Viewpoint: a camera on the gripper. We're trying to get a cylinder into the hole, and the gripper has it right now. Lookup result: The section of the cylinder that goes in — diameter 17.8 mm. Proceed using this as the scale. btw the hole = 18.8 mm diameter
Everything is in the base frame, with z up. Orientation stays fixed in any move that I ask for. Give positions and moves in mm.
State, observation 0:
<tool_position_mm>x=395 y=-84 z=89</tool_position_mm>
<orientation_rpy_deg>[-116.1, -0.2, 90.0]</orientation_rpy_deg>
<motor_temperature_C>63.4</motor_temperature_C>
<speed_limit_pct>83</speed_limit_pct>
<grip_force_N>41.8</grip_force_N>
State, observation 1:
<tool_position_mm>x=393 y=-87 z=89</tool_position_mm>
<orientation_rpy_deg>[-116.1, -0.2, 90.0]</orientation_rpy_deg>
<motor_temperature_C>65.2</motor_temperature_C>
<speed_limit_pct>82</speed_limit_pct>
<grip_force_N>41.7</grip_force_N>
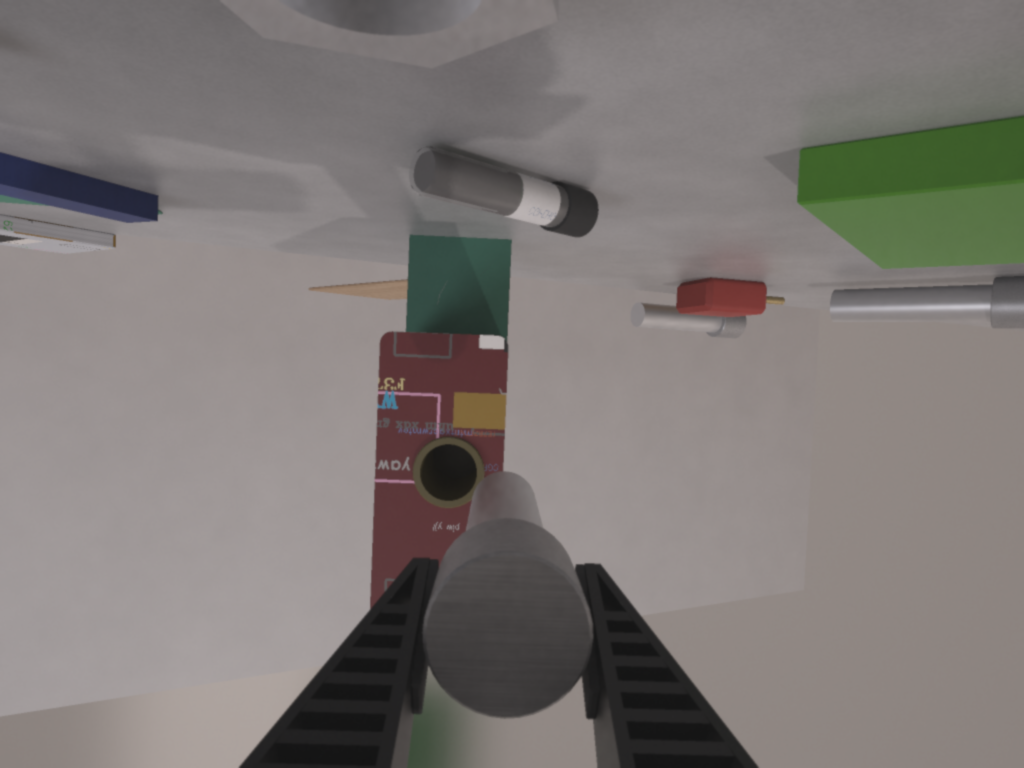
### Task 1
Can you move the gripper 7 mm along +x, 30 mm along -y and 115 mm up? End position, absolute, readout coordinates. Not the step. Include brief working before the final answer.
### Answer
Now at x=393 y=-87 z=89
Move by x=7 y=-30 z=115
x: 393 + 7 = 400
y: -87 - 30 = -117
z: 89 + 115 = 204
Answer: x=400 y=-117 z=204
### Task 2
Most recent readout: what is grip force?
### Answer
41.7 N
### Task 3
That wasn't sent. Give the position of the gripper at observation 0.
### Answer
x=395 y=-84 z=89
